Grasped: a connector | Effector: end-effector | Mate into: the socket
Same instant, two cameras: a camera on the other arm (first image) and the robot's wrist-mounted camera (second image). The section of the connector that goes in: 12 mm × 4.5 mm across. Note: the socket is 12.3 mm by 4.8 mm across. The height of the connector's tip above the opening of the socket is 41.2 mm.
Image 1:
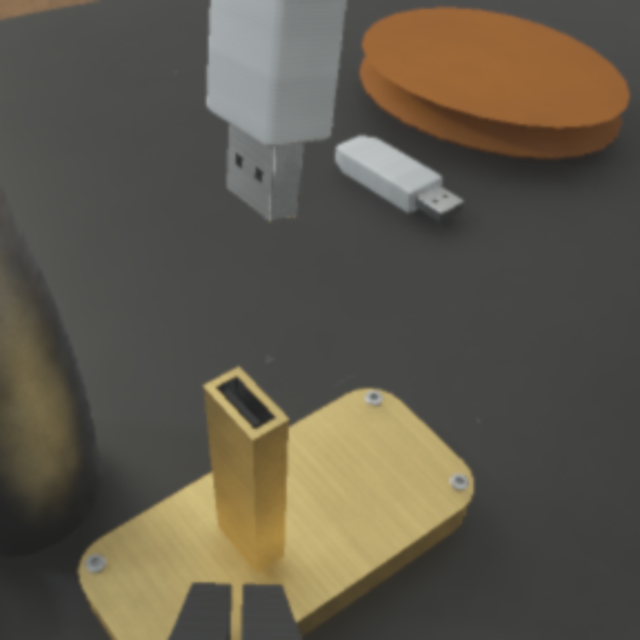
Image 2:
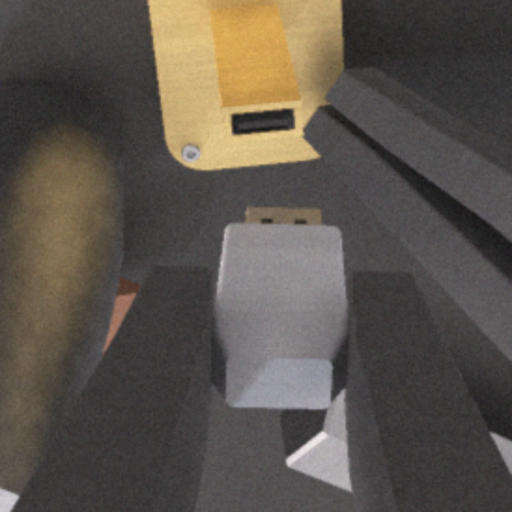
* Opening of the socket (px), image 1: (245, 402)
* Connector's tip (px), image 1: (260, 201)
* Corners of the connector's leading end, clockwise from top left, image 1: (225, 188), (252, 183), (297, 216), (269, 222)
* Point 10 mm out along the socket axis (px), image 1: (244, 363)
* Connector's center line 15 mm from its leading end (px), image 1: (267, 101)
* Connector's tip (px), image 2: (283, 220)
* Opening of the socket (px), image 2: (263, 121)
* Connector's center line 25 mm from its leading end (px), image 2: (281, 290)
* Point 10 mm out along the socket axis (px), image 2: (267, 146)
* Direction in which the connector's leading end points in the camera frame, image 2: [-0.02, -0.38, 0.92]
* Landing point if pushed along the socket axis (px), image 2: (262, 104)
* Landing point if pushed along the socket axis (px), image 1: (262, 392)

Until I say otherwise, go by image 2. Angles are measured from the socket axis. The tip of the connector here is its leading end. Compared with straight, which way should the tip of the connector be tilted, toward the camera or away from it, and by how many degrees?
Toward the camera, 10°

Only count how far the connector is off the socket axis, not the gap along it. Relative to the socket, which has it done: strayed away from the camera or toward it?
toward

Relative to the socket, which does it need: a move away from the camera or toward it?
away

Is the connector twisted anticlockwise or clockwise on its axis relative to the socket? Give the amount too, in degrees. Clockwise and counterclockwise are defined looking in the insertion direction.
5 degrees clockwise

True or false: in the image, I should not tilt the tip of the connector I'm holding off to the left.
False
